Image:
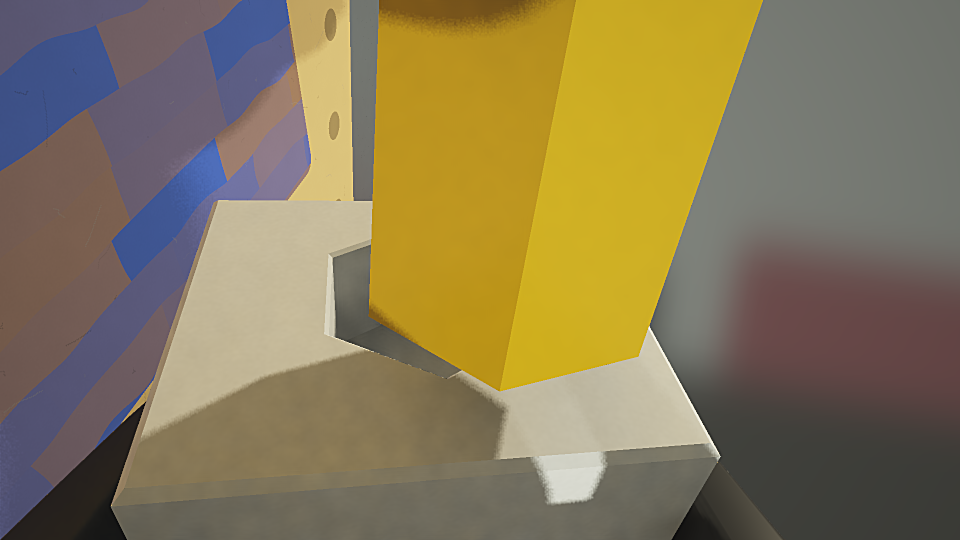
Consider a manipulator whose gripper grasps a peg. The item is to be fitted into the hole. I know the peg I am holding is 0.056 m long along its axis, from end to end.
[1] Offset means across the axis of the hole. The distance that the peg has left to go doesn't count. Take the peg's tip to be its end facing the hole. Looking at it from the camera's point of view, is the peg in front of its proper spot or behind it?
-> front
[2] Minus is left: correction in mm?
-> -8.8 mm
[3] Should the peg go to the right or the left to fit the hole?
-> It should go to the left.
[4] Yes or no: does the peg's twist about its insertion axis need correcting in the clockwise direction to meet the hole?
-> No
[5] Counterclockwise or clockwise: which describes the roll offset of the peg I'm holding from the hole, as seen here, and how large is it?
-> Clockwise, 14°.
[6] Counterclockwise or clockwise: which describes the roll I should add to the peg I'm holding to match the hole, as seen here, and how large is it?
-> Counterclockwise, 14°.
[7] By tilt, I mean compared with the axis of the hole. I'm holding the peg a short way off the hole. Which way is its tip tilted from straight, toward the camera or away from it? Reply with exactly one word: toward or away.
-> toward
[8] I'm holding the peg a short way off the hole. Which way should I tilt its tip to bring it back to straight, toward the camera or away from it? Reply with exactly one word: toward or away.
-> away
